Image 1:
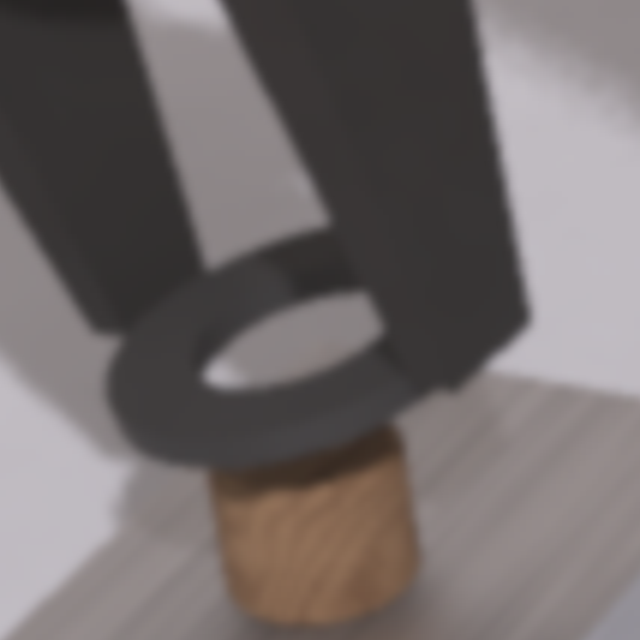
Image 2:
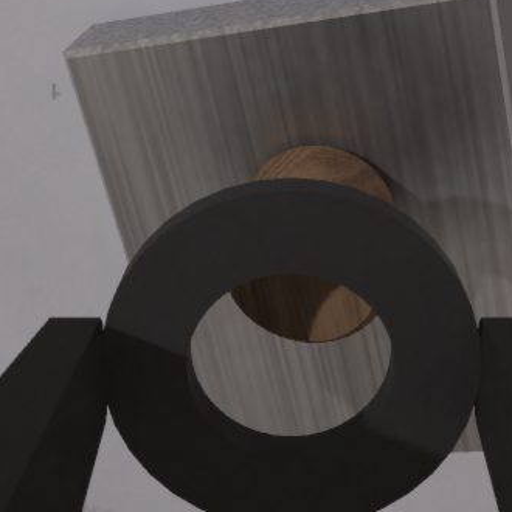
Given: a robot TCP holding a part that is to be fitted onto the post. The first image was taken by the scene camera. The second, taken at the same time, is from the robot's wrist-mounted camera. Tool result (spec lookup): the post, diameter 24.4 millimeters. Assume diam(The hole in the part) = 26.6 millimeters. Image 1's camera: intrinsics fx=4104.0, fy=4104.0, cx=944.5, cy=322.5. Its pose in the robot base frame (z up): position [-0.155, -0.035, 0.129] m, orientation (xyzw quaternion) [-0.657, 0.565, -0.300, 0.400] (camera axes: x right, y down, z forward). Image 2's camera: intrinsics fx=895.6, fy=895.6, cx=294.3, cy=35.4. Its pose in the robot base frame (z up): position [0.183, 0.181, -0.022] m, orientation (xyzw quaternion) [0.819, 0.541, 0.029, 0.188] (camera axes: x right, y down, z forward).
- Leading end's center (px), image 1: [309, 354]
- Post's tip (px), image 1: [303, 444]
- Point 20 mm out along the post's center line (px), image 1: [280, 301]
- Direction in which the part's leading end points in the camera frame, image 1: [0.25, 0.83, 0.49]
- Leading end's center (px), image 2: [290, 348]
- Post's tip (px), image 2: [303, 279]
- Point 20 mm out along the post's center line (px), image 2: [279, 376]
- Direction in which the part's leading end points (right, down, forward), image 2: [0.00, -0.23, 0.97]
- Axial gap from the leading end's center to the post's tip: 11.0 mm
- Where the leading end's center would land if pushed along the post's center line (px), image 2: [303, 298]
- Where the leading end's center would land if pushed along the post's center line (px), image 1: [321, 432]
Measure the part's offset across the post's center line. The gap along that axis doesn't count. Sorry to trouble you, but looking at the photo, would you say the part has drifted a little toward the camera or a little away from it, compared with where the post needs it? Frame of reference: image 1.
away
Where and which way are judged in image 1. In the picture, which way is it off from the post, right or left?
right
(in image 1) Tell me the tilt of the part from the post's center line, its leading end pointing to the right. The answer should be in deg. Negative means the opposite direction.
11
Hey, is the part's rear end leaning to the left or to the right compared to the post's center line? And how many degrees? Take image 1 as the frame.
Left, 11°
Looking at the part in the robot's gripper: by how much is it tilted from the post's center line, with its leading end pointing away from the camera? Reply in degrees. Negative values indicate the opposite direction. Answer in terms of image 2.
9
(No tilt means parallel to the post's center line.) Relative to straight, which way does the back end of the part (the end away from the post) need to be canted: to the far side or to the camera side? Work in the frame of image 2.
Far side
